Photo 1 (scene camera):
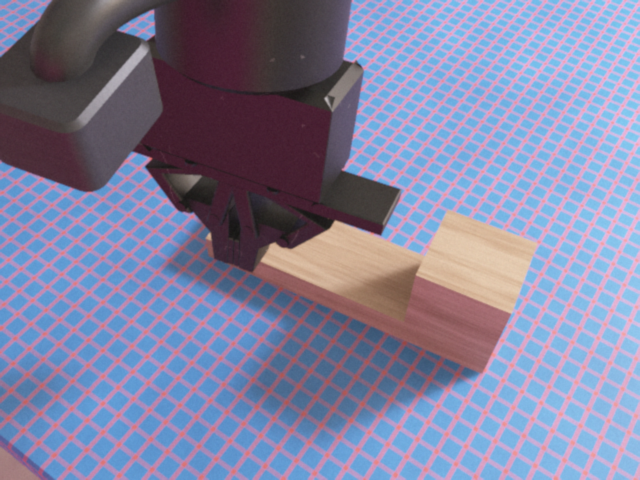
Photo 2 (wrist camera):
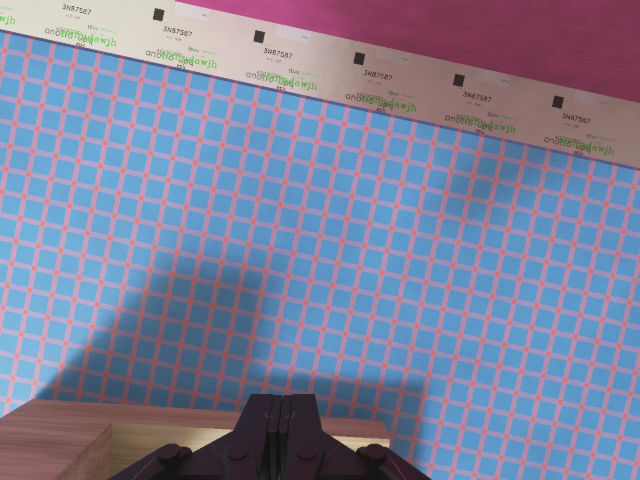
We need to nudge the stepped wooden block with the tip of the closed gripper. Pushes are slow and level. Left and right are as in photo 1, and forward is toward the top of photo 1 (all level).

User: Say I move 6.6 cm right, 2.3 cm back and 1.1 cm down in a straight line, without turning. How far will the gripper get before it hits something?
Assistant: All the way
